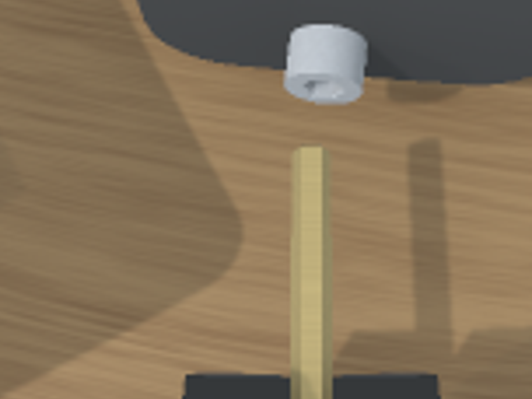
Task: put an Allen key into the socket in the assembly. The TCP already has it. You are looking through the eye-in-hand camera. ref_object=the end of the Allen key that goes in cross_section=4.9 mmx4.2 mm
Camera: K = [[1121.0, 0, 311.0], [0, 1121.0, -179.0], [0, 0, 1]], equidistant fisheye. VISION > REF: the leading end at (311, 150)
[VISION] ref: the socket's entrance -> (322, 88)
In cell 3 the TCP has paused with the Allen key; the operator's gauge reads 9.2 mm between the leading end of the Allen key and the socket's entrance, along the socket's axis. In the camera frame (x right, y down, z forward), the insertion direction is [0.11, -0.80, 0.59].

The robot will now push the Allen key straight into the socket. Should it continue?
No. Swing the Allen key's rear end 7° left, pivoting on its leading end. Roll it 2° counterclockwise, as seen from its rear end. Shift the Allen key 1.4 mm to the far side. Then guide it straight in.
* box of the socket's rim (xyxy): [303, 80, 342, 96]
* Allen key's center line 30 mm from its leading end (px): (311, 386)
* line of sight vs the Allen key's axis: 69°
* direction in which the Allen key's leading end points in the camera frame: [0.00, -0.79, 0.61]
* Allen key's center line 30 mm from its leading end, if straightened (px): (281, 385)
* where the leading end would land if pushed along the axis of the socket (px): (319, 84)
